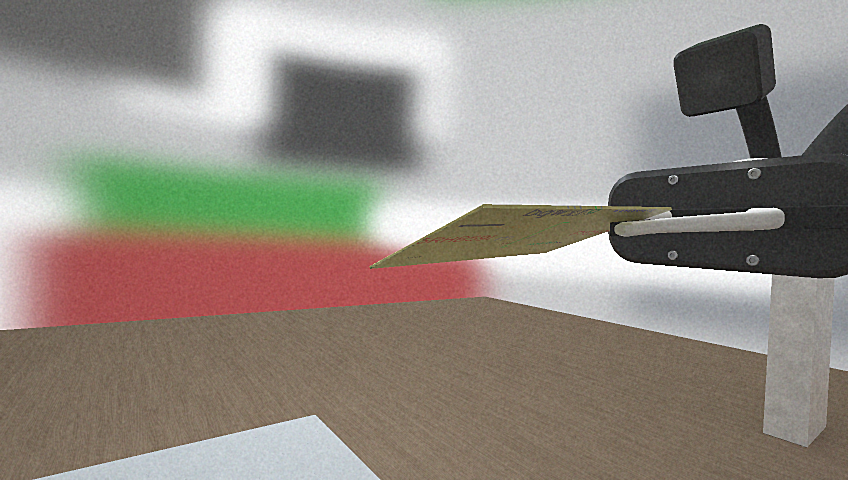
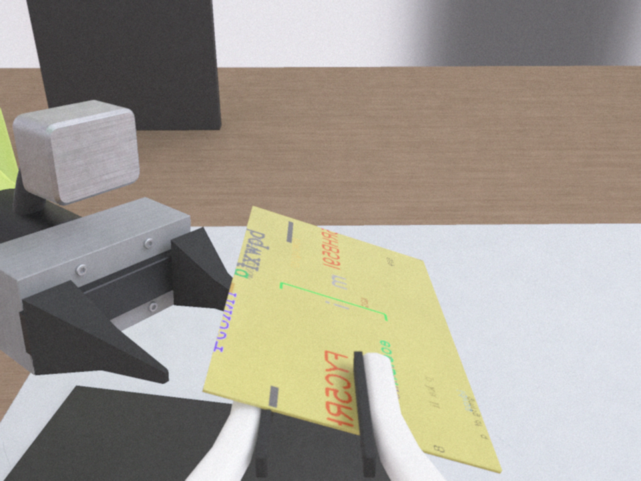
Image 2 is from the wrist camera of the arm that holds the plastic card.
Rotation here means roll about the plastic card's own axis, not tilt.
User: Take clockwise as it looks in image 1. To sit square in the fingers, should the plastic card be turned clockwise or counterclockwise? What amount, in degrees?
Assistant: Clockwise, 19°
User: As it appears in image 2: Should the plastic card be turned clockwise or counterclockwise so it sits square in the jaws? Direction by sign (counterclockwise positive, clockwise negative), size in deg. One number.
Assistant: 19
